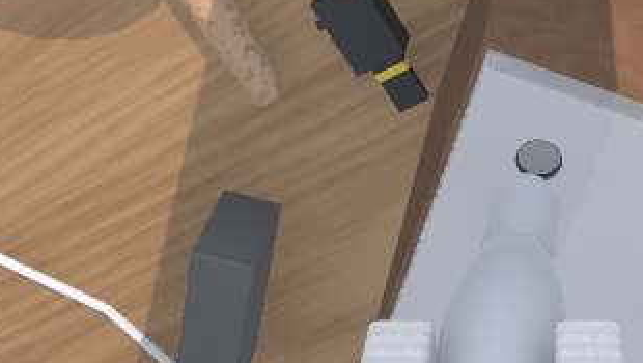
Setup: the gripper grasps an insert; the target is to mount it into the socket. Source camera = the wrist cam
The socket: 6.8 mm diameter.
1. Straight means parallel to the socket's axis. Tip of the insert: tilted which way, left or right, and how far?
2° to the right
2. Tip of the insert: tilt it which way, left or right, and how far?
2° to the left
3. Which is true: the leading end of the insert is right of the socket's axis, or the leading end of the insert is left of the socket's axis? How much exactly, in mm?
1 mm left
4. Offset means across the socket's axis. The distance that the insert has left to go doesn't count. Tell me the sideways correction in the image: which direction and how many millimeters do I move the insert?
Right, 1 mm
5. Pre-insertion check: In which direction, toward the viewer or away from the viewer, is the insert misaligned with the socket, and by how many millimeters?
Toward the viewer, 1 mm
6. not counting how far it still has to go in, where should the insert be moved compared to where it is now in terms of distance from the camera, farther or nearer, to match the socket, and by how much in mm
farther, 1 mm
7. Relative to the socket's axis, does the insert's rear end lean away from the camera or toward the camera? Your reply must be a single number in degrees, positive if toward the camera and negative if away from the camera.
0
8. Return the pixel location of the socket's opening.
[538, 160]
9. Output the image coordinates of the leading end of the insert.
[528, 190]
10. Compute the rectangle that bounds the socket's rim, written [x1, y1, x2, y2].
[517, 141, 560, 179]
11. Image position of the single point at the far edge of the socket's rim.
[537, 179]
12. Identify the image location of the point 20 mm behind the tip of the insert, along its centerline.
[514, 267]
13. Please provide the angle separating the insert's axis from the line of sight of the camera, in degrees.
31
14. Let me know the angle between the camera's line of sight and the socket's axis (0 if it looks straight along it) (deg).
29
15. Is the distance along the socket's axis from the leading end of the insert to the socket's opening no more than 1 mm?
no
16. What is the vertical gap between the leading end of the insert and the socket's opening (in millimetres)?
12
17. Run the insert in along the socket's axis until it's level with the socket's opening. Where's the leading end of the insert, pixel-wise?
[531, 152]
